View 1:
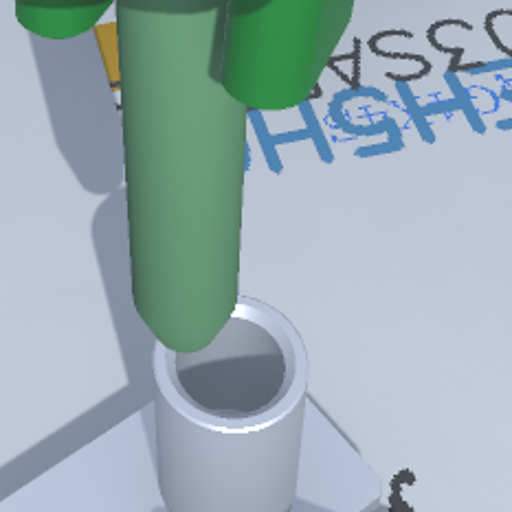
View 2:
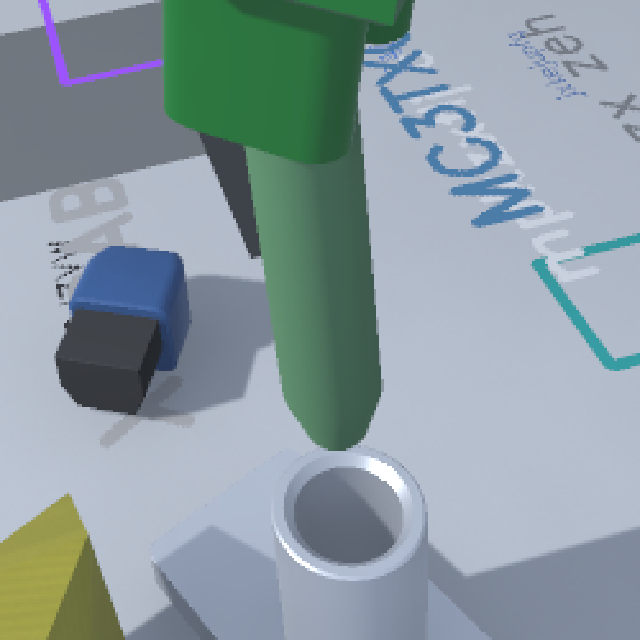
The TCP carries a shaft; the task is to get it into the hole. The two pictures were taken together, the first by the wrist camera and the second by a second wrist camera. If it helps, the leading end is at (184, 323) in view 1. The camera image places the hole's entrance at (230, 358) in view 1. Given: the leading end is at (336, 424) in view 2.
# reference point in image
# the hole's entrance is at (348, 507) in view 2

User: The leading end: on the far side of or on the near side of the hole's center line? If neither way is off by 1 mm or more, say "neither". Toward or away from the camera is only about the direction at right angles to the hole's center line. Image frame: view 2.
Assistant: far side

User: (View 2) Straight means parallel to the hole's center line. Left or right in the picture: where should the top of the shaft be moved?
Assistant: Right

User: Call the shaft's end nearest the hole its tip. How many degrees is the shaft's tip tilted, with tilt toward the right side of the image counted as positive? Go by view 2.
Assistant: 2°

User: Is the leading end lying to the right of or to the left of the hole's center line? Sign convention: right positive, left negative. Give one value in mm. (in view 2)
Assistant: -1.0
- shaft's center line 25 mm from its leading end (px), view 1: (184, 225)
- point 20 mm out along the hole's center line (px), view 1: (232, 282)
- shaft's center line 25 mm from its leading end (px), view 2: (322, 305)
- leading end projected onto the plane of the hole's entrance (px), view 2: (339, 469)
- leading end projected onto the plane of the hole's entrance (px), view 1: (185, 361)

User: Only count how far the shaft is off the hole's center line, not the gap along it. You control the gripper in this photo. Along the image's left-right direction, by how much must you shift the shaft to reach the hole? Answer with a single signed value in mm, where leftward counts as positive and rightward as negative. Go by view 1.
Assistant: -6.6 mm

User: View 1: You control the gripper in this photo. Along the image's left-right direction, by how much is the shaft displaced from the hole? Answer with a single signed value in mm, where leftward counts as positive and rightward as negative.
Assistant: +6.6 mm
